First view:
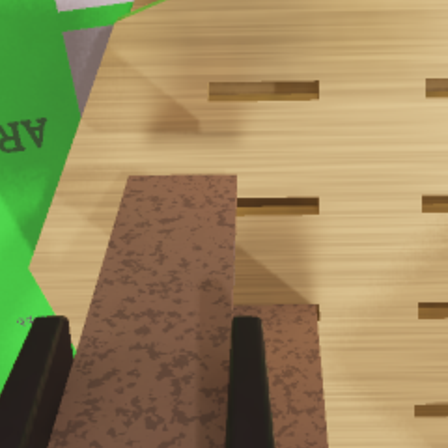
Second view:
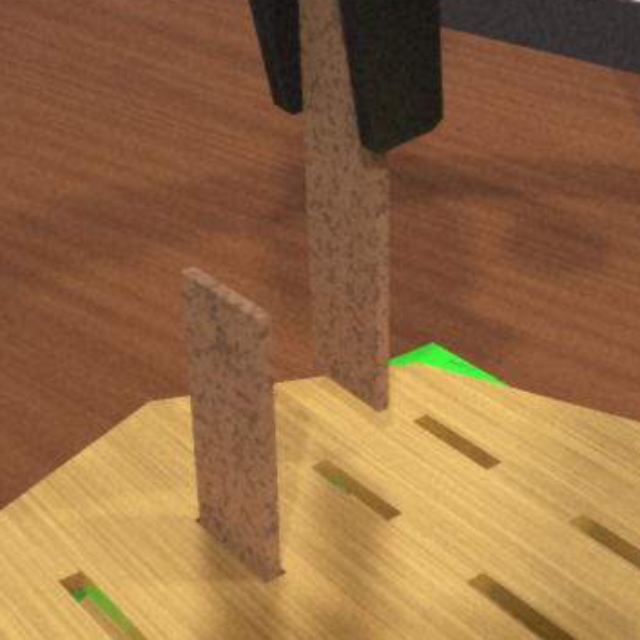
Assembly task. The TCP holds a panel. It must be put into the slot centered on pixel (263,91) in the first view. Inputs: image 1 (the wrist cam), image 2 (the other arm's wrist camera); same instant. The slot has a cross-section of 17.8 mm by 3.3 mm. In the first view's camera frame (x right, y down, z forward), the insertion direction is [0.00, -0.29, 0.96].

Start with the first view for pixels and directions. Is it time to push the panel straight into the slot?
Not yet. Shift the panel 10.4 mm right and 13.3 mm toward the camera. Then push it straight in.
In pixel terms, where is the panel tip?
(183, 180)
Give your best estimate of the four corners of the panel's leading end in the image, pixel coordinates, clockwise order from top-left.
(128, 174), (237, 173), (237, 186), (129, 187)
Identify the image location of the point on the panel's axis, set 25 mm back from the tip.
(168, 271)
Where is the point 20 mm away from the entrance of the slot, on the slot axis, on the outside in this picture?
(261, 139)
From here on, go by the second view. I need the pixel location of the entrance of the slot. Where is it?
(455, 441)
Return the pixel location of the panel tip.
(350, 387)
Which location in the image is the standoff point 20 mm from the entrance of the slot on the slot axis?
(461, 330)
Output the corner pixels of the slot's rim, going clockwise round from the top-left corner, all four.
(411, 421), (426, 414), (502, 462), (487, 470)
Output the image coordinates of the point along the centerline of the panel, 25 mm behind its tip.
(347, 244)
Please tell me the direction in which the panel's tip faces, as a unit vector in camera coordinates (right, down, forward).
[-0.04, 0.86, 0.50]
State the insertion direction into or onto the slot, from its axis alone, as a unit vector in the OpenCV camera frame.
[-0.05, 0.88, 0.47]
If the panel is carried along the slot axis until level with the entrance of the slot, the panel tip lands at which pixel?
(350, 432)
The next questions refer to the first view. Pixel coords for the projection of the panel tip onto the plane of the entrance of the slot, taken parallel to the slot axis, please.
(188, 158)
